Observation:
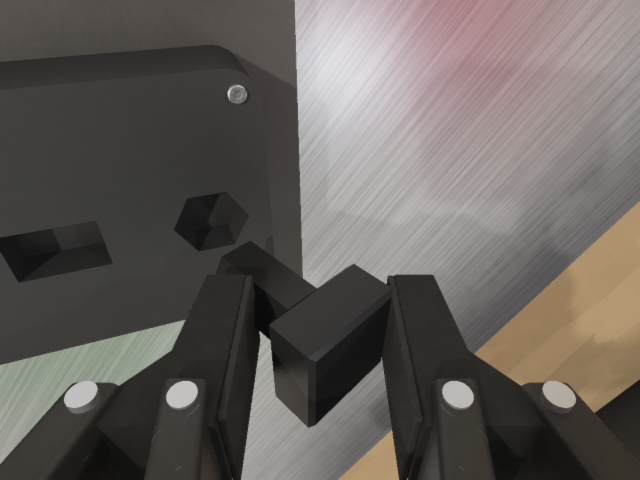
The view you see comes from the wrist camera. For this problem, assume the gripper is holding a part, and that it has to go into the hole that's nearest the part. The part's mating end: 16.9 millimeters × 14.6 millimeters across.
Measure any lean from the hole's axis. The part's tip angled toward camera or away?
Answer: toward
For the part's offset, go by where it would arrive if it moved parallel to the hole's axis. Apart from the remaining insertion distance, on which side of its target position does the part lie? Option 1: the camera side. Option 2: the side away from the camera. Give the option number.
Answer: 2
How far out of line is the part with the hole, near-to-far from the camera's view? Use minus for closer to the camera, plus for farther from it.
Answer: +6.1 mm
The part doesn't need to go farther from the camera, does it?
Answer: No, it doesn't.
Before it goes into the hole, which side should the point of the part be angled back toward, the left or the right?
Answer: It should be angled back toward the right.
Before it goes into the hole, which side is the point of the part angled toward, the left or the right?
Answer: It's angled toward the left.
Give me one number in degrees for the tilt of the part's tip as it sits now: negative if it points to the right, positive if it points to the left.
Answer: +26°
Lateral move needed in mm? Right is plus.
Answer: -2.8 mm
